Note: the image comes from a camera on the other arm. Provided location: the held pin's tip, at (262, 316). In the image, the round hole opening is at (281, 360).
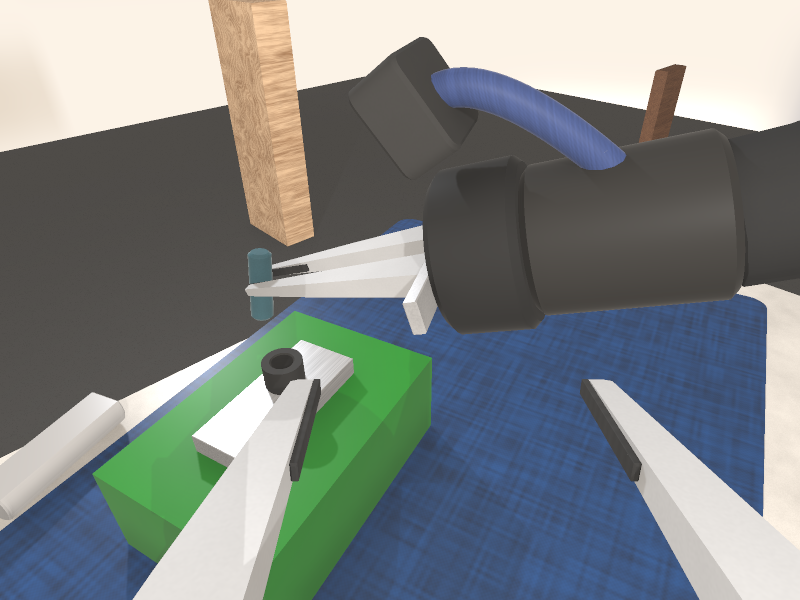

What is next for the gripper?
Swing the held pin's upper end 7 deg left and 4 deg to the near side, pivoting on its tip. Shift the held pin 6 mm right and 4 mm to the near side. Then push it straight in.

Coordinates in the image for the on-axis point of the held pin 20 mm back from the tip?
(261, 285)

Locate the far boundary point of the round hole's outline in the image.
(280, 354)

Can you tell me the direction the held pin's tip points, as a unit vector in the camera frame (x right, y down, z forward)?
[-0.08, 0.88, 0.47]

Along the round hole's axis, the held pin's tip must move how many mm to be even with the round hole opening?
31 mm

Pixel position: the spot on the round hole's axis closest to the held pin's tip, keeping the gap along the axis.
(274, 319)

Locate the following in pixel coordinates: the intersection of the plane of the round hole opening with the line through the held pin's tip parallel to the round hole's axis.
(270, 358)

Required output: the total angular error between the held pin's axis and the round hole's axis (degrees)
8 deg
